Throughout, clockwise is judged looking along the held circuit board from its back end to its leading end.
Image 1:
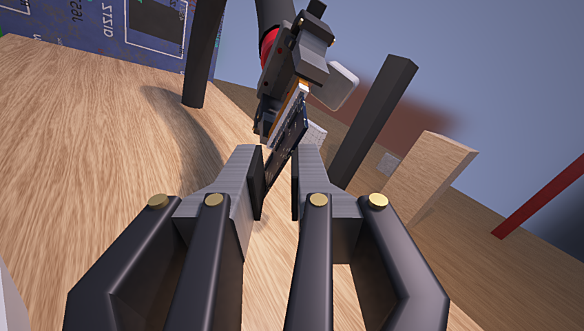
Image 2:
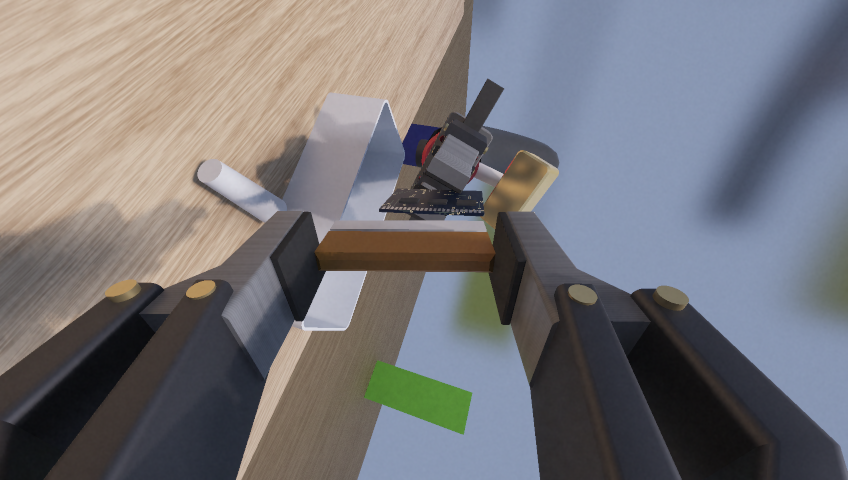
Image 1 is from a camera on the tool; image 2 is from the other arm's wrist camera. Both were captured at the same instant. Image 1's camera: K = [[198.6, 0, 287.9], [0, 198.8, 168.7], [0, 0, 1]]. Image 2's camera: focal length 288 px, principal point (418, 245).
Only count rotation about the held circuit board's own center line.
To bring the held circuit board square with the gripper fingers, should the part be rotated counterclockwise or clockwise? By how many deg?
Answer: 29° counterclockwise
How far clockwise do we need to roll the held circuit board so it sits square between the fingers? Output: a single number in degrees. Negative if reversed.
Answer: -29
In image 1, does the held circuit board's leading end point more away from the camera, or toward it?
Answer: away
